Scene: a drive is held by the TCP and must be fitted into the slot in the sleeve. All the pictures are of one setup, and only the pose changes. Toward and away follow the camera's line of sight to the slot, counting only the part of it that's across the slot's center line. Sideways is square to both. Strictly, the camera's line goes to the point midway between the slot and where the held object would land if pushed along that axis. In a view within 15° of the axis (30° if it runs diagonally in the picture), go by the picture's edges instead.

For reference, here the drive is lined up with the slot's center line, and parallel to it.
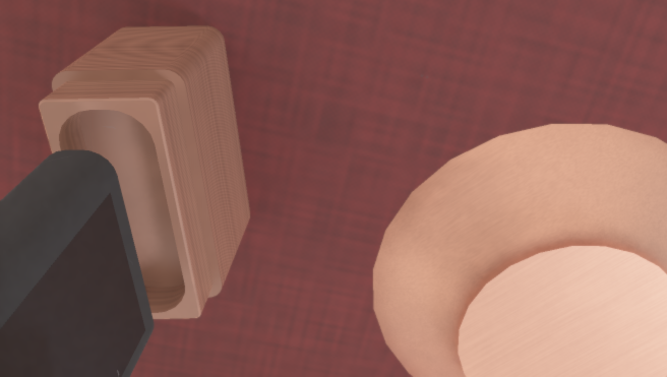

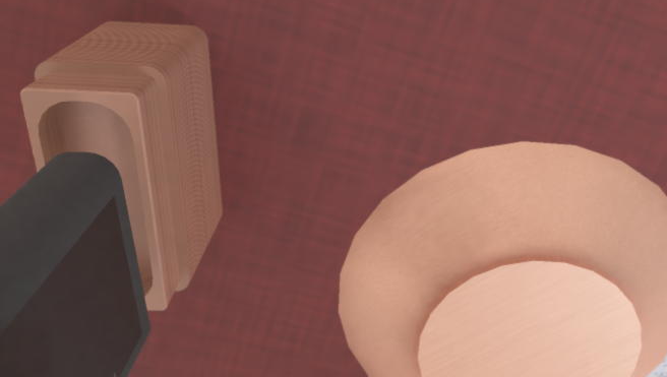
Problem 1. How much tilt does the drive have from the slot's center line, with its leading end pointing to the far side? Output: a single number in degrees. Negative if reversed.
0
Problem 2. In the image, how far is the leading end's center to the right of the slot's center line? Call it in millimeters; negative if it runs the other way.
5
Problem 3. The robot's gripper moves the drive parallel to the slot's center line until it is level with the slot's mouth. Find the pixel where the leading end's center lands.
[132, 213]
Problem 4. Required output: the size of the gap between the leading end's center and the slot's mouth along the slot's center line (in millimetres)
13 mm

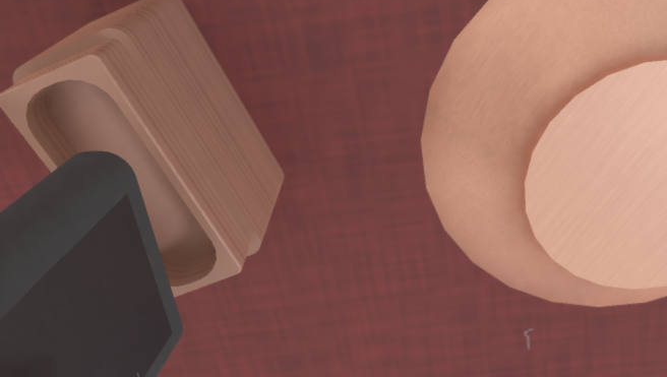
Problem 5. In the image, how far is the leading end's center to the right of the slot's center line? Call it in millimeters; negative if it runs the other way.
7
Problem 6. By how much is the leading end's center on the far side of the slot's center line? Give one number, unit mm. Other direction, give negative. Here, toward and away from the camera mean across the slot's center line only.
4
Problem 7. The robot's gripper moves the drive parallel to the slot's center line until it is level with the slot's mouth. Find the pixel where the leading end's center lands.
[149, 223]
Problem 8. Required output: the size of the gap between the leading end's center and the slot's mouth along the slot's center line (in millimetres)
9 mm

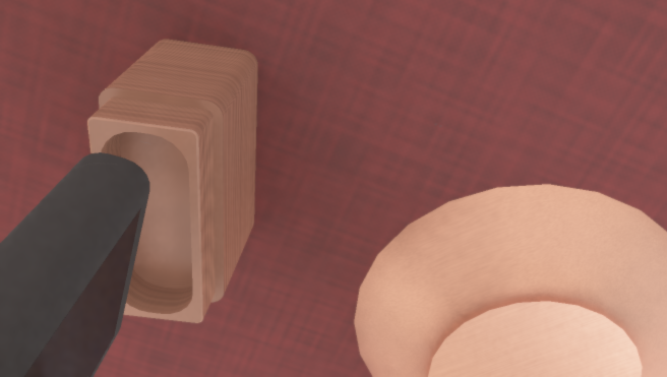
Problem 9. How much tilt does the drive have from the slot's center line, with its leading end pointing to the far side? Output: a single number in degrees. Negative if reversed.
3
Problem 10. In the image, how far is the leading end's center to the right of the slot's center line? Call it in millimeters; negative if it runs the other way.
-5
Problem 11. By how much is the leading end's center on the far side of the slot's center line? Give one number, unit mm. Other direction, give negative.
-6
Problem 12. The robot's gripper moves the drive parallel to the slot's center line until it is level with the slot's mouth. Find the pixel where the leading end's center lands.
[140, 197]
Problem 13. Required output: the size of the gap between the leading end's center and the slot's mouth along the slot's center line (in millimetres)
17 mm

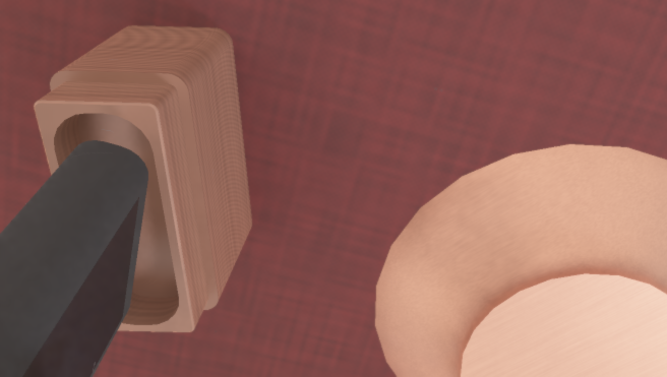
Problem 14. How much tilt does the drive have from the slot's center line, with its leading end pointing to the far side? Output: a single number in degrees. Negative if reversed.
-5
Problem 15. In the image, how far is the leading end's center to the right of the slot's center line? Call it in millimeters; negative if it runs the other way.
-1
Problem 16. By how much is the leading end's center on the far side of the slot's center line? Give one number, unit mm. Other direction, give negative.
-2
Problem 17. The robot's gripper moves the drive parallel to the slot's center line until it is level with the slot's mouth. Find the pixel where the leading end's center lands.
[117, 218]
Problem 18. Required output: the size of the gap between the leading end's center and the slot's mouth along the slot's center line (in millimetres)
4 mm

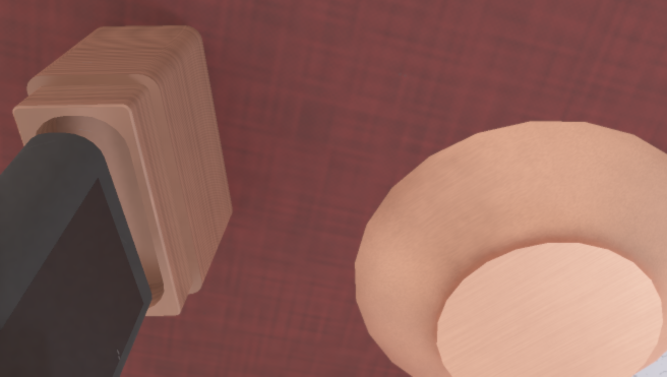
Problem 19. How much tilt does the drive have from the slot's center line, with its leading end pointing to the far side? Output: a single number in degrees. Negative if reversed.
-5
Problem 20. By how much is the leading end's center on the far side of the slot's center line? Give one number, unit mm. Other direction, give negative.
-9
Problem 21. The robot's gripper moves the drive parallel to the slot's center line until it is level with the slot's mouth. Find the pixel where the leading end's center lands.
[122, 190]
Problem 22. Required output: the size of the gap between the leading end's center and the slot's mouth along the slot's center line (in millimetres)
11 mm

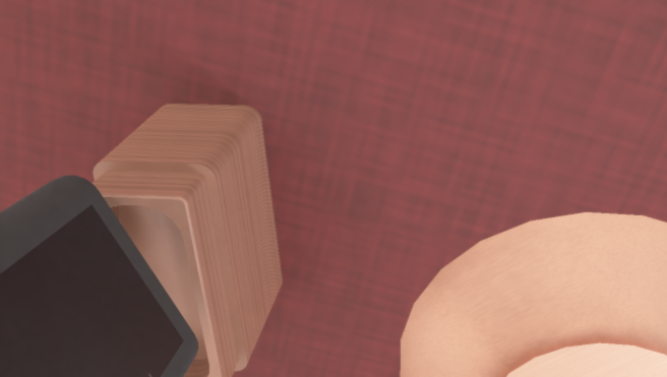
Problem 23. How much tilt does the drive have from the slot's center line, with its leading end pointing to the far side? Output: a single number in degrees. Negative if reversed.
8
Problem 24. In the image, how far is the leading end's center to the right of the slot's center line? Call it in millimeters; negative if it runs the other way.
-8
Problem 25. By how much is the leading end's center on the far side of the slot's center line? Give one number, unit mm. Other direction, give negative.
-10
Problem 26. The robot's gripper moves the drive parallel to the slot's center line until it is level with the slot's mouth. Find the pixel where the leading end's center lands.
[140, 252]
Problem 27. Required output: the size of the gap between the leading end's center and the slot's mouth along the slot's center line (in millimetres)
7 mm
